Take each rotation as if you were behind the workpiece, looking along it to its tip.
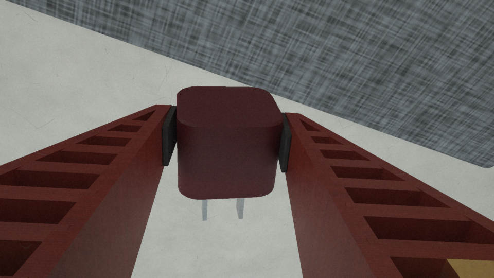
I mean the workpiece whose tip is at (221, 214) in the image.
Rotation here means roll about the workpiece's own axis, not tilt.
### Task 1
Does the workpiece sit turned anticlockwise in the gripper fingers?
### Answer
Yes

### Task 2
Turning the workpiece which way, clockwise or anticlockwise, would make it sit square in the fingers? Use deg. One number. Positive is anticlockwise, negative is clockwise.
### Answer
-8.4

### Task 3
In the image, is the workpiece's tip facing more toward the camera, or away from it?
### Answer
Away
